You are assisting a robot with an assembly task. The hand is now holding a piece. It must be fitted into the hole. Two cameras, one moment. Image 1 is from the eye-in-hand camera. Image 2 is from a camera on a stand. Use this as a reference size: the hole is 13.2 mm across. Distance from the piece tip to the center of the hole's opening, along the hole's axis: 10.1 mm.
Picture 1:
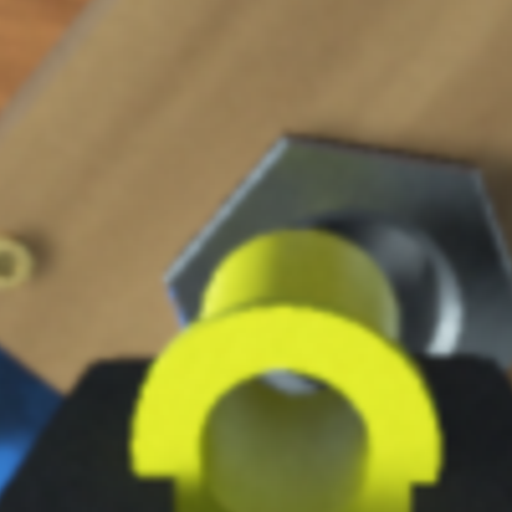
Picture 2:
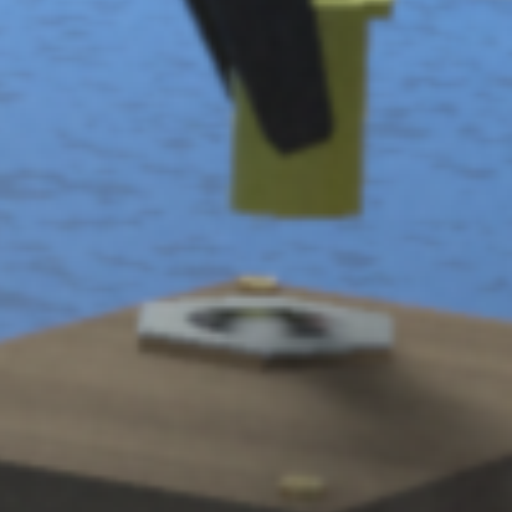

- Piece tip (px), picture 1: [300, 321]
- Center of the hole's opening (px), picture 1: [350, 311]
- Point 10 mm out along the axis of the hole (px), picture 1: [355, 361]
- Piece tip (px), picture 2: [296, 211]
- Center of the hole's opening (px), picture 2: [266, 322]
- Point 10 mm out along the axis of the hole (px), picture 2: [272, 218]
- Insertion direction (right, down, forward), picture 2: [-0.08, 0.98, 0.15]
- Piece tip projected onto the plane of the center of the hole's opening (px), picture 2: [290, 314]
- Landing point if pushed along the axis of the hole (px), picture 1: [298, 273]
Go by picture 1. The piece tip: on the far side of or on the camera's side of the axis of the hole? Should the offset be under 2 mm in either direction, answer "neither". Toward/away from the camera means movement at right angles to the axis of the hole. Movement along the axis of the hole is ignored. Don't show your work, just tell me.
Camera's side
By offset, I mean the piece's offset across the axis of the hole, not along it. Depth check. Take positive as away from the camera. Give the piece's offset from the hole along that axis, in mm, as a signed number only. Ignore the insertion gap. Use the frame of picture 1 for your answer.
-3.1
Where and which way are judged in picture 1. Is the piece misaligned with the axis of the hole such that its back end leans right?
No
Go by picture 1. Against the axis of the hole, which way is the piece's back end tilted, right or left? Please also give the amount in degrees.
Left, 3.0°
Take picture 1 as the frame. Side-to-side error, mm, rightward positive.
-3.5 mm
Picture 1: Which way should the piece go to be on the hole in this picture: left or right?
right
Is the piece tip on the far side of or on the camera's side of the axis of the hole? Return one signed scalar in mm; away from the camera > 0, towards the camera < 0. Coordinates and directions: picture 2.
+4.1
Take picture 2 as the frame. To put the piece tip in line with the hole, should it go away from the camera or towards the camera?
Towards
